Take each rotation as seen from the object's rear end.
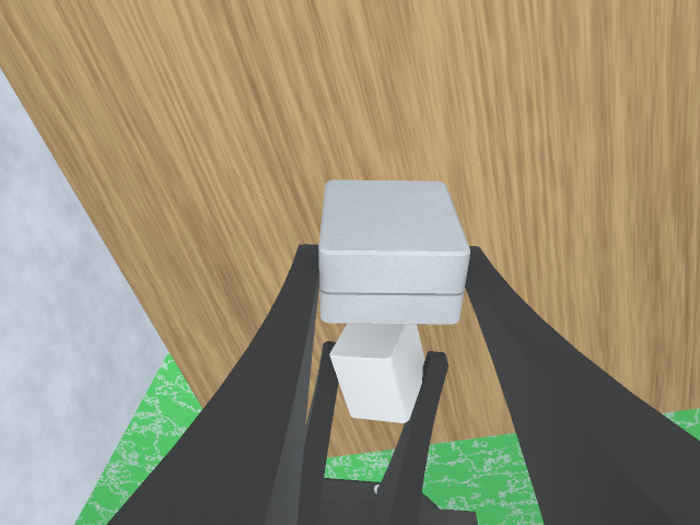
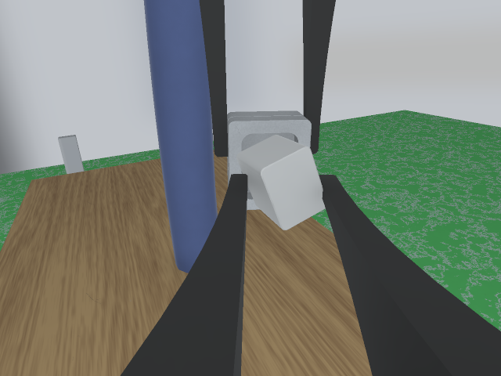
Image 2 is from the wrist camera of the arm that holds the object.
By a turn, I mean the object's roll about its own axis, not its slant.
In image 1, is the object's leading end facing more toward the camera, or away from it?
Toward
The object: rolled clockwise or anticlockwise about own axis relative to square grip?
Anticlockwise
